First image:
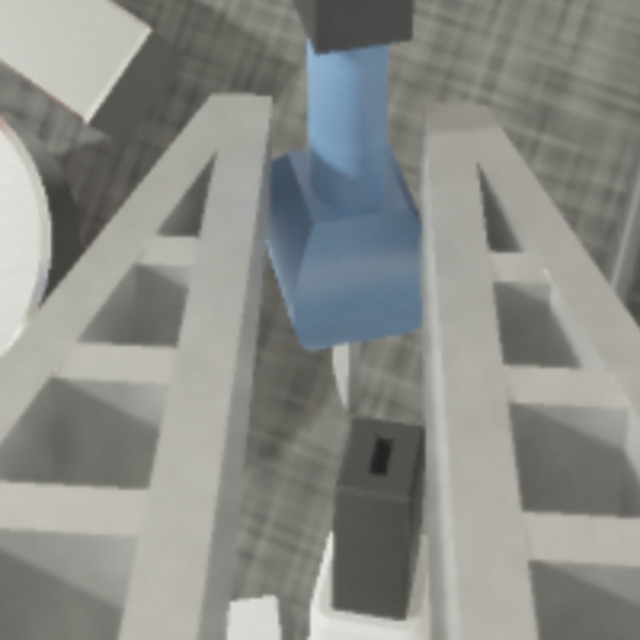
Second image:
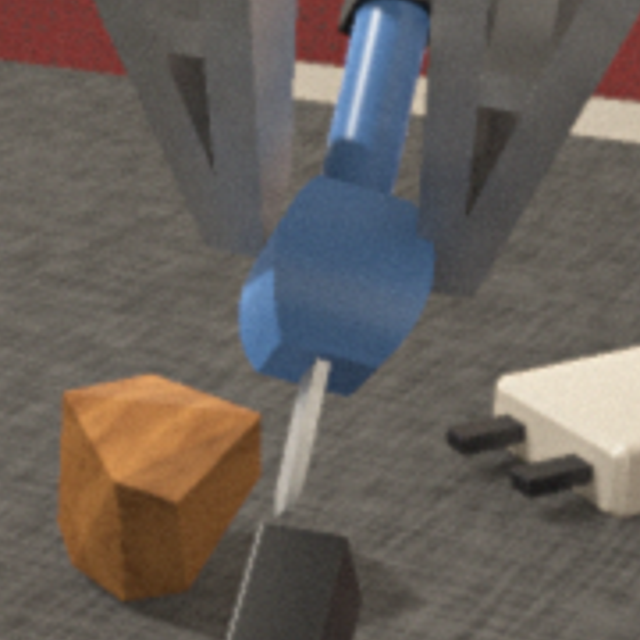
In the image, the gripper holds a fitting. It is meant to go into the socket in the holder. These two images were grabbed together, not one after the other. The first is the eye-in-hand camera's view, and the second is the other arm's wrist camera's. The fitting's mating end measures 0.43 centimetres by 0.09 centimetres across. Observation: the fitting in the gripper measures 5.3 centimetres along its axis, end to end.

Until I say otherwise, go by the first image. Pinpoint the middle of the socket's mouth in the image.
(382, 454)
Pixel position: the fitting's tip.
(346, 400)
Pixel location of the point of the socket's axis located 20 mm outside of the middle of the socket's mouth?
(393, 224)
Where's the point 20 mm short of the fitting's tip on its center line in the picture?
(347, 205)
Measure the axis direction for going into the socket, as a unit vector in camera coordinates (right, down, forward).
[-0.01, 0.93, 0.37]
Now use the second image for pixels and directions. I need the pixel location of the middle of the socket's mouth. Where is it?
(312, 559)
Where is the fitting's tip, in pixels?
(283, 514)
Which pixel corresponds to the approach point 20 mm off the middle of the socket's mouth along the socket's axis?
(380, 308)
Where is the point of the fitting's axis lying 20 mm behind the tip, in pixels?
(344, 239)
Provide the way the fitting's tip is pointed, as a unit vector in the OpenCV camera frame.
[-0.23, 0.94, -0.25]
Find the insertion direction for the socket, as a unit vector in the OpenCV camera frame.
[-0.28, 0.85, -0.45]
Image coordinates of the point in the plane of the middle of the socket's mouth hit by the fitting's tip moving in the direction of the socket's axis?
(270, 560)
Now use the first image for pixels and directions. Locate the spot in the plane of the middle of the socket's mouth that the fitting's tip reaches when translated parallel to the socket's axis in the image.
(344, 439)
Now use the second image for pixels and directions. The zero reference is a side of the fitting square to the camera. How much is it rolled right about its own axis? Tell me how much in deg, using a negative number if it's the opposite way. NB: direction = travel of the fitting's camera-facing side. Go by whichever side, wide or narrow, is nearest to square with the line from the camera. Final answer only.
10
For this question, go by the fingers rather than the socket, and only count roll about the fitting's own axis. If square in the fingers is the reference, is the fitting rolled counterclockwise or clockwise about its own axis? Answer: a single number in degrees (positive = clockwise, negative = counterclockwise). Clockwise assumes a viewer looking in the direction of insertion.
-16
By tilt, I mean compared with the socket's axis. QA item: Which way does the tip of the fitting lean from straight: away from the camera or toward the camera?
The tip leans 13° away from the camera.
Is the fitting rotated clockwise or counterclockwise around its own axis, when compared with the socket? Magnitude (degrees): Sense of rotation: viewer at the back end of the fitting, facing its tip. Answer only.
24° counterclockwise
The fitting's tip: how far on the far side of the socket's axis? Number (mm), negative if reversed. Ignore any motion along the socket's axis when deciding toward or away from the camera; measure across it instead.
1.9
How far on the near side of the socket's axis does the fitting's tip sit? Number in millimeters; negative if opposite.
-1.9
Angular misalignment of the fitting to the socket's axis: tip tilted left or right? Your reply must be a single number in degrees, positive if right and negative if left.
3
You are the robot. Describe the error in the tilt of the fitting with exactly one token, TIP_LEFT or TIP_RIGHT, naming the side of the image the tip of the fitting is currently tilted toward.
TIP_RIGHT
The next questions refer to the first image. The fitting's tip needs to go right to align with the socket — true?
yes
